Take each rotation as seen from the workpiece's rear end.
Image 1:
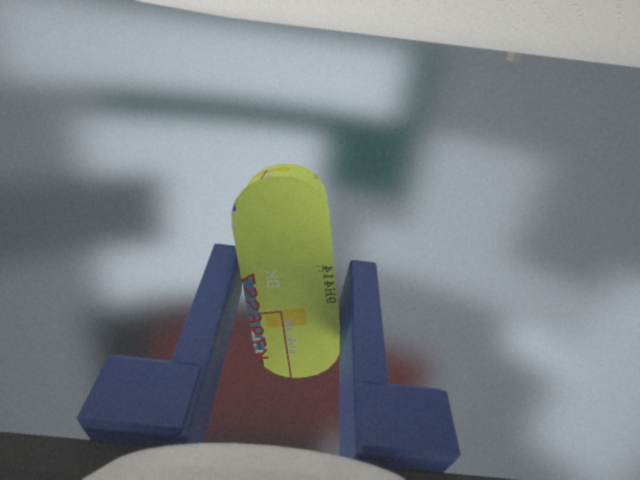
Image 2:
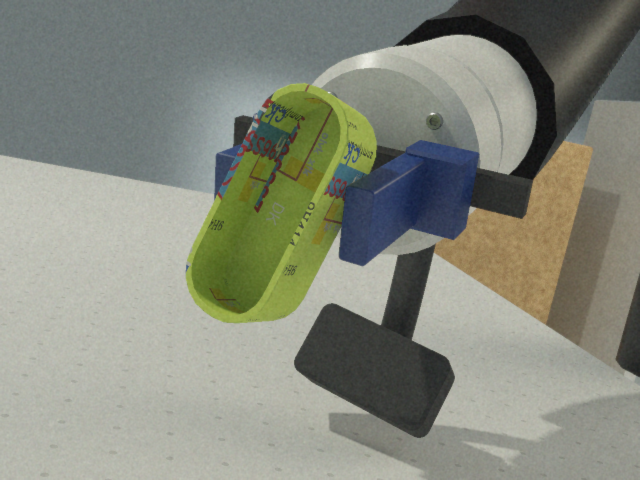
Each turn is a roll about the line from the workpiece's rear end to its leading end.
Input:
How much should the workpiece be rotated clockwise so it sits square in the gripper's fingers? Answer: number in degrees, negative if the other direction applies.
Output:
13.4
